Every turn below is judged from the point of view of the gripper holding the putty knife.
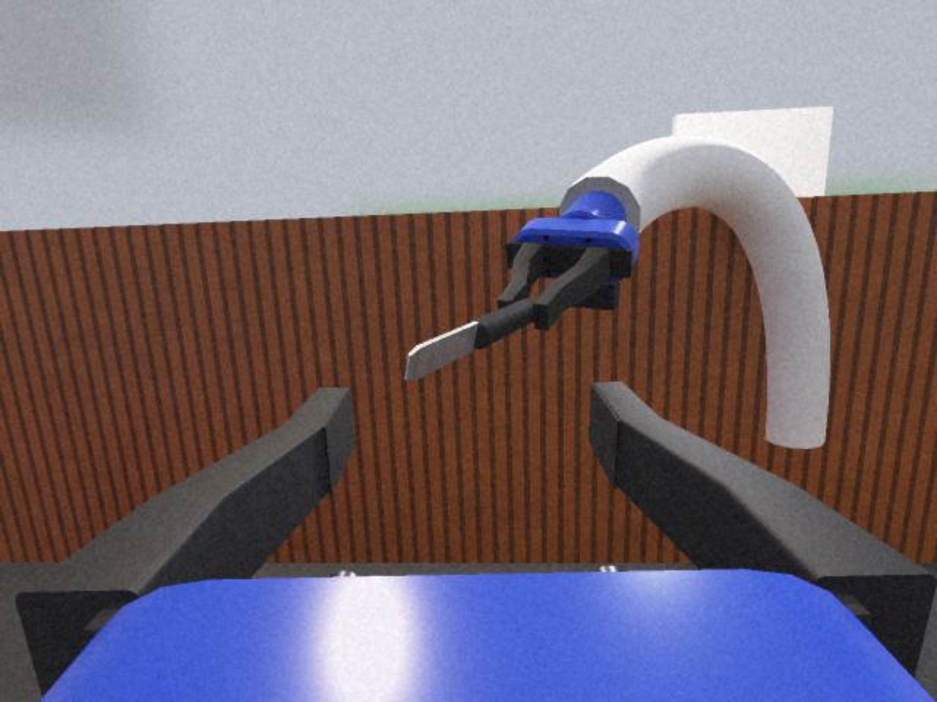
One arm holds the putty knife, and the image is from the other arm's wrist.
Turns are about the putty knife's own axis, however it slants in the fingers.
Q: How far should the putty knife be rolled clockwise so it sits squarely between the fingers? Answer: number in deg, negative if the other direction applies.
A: 10
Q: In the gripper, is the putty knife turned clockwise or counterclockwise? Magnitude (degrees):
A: 10° counterclockwise
